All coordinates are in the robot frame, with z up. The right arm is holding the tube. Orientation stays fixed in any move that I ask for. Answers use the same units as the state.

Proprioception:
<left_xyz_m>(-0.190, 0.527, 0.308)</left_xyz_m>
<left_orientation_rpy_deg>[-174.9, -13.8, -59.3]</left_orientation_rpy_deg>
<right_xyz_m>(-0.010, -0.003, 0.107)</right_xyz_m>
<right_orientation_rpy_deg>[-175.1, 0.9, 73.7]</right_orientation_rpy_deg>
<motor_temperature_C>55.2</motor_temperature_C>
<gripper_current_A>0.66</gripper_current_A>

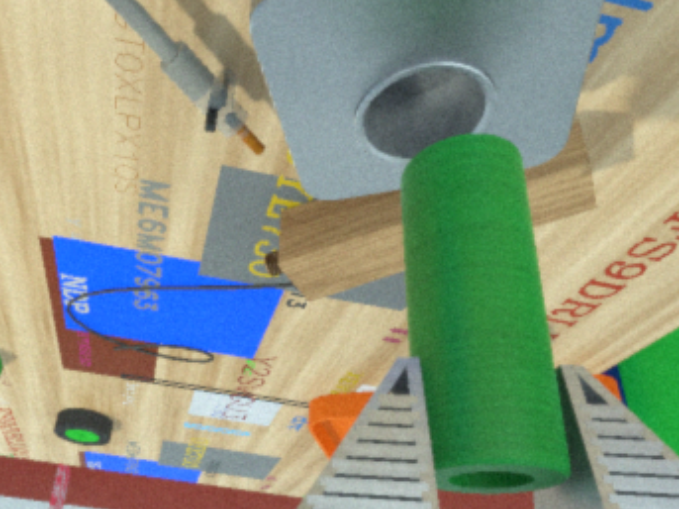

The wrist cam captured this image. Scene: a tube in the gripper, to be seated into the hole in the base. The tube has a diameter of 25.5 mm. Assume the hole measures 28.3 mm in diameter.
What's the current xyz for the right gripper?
(-0.010, -0.003, 0.107)
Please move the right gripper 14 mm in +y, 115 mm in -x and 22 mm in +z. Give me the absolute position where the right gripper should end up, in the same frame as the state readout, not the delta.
(-0.125, 0.011, 0.129)
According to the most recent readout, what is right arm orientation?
[-175.1, 0.9, 73.7]
